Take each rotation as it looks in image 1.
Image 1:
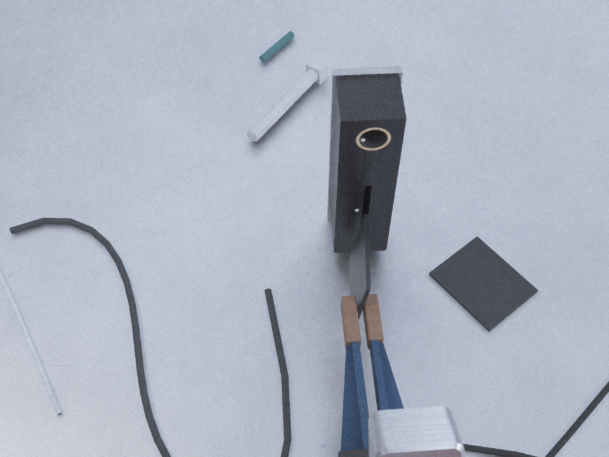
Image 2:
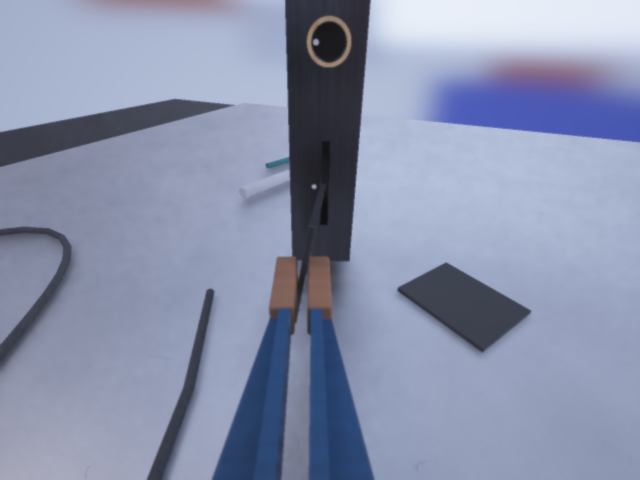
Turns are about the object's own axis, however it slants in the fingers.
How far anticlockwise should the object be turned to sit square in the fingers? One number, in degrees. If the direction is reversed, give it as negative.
9.5
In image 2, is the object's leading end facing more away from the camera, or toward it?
away
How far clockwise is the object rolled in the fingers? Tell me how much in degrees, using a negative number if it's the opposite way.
9.5
